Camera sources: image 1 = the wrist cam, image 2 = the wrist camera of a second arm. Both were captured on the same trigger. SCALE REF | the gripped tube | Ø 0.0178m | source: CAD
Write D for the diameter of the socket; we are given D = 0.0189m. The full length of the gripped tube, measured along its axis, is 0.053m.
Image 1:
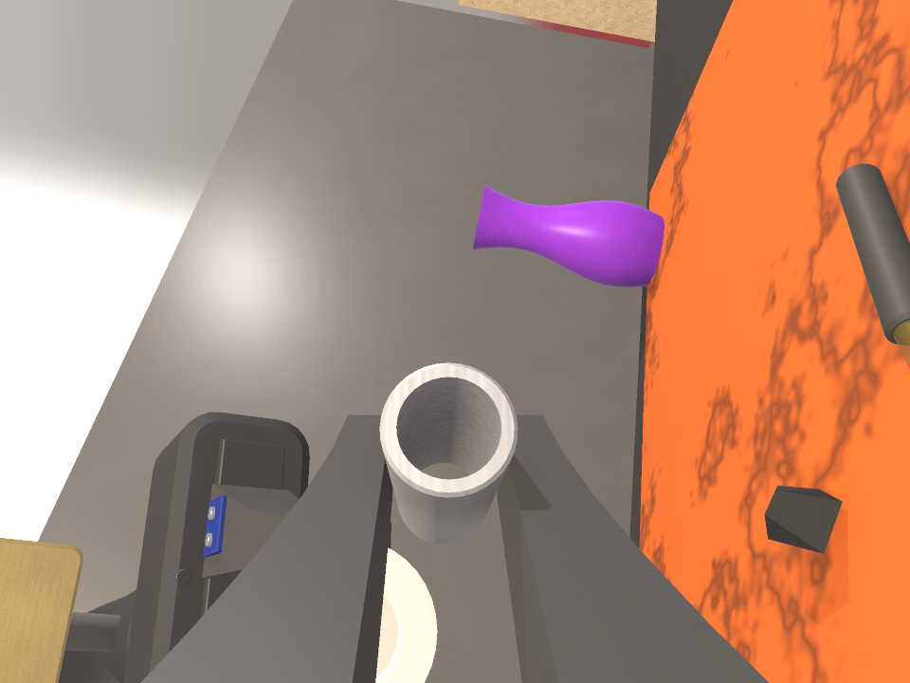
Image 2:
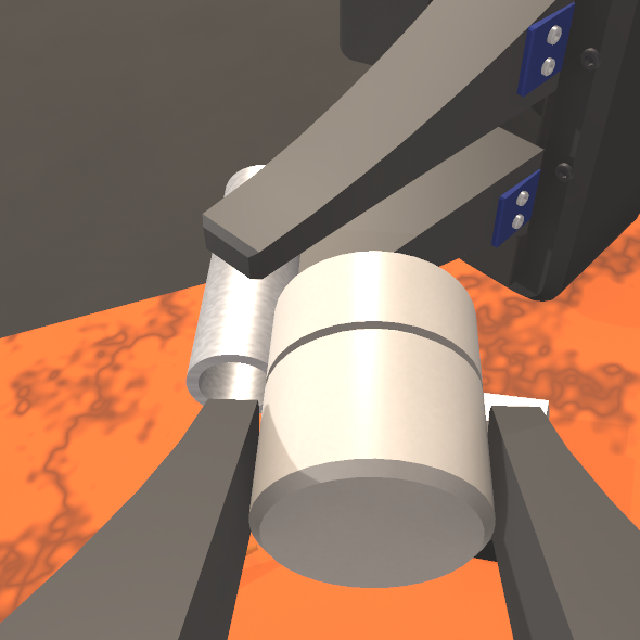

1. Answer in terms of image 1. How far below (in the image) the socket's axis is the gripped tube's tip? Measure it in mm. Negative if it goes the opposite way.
-24.4
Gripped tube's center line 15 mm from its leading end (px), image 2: [246, 323]
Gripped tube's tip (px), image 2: [236, 386]
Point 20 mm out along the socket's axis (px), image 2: [376, 241]
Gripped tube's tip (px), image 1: [443, 497]
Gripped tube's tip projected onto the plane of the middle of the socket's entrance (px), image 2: [236, 386]
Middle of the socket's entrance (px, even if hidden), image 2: [375, 324]
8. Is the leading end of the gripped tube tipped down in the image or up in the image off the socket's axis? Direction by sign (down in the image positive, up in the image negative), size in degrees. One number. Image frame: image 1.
0
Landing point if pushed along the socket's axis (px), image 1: [443, 497]
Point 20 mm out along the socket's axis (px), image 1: [332, 632]
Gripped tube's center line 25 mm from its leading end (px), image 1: [445, 471]
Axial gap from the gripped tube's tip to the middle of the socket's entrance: 0.1 mm
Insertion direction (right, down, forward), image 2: [0.00, 0.71, -0.70]
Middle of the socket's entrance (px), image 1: [345, 632]
